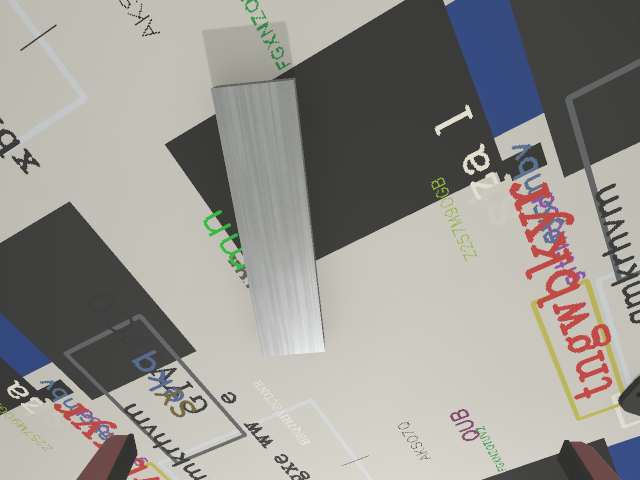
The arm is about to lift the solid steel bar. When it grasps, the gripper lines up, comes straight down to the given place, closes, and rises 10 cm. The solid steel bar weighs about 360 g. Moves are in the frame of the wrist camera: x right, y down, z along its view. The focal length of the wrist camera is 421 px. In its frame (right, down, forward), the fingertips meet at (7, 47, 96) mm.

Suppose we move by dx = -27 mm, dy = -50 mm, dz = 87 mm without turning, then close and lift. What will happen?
It's held firmly, and lifts cleanly.

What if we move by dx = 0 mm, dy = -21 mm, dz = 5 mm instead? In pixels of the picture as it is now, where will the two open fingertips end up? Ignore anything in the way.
(144, 346) and (548, 353)

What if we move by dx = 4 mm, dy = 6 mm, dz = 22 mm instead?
(186, 426) and (532, 431)
